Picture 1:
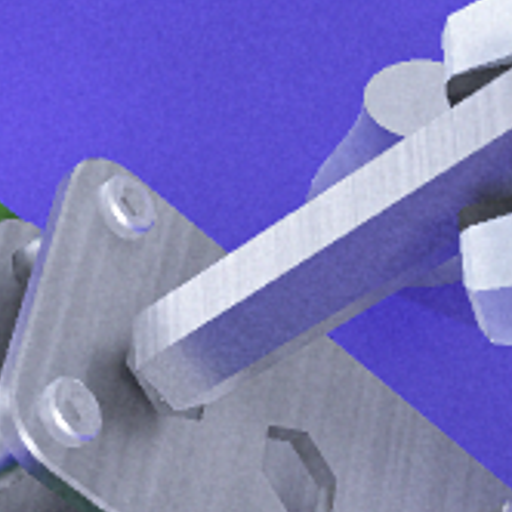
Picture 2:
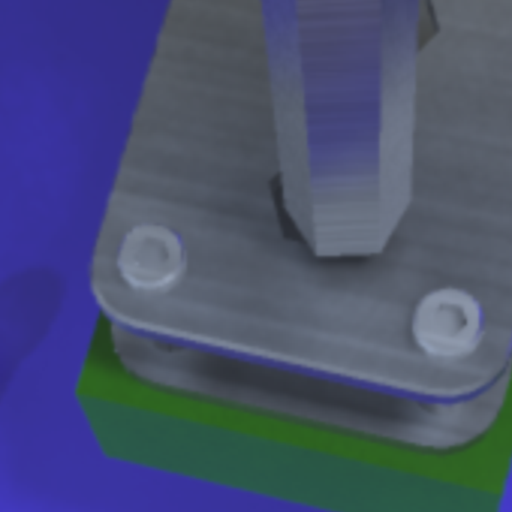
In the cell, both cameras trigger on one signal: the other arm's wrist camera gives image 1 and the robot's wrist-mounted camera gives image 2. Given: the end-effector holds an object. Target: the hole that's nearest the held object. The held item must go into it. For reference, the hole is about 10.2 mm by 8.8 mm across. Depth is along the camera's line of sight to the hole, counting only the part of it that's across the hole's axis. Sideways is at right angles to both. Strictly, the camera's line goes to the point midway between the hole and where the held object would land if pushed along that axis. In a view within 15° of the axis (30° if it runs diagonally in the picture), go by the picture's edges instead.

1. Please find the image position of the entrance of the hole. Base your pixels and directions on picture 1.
(169, 370)

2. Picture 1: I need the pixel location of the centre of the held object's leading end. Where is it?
(168, 363)

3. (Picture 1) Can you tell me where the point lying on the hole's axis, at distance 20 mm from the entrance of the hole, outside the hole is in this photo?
(339, 264)

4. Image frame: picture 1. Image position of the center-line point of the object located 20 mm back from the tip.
(341, 254)

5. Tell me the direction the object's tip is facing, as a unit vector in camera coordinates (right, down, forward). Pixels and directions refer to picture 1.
[-0.63, 0.36, 0.69]

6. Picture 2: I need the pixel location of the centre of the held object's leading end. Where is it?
(347, 207)

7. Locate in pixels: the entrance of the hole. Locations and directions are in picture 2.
(328, 195)

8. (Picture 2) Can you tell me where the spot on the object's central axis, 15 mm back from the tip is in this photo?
(343, 100)

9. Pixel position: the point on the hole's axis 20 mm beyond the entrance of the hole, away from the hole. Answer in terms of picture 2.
(319, 48)

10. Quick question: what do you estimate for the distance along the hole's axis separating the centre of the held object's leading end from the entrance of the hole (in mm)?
2.5

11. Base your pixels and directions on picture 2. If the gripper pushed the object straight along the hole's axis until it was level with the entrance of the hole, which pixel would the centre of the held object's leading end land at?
(348, 223)

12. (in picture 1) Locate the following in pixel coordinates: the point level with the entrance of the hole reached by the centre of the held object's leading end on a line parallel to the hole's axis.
(148, 375)

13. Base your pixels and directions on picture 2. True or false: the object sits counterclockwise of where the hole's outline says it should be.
True.

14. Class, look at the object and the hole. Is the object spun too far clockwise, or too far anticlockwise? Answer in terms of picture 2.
anticlockwise

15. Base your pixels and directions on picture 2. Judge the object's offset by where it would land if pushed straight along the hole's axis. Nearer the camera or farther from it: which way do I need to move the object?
Farther from it.

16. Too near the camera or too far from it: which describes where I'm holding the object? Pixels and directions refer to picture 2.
Too near the camera.

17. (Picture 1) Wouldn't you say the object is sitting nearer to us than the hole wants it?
Yes

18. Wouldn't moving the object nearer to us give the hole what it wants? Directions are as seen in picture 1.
No
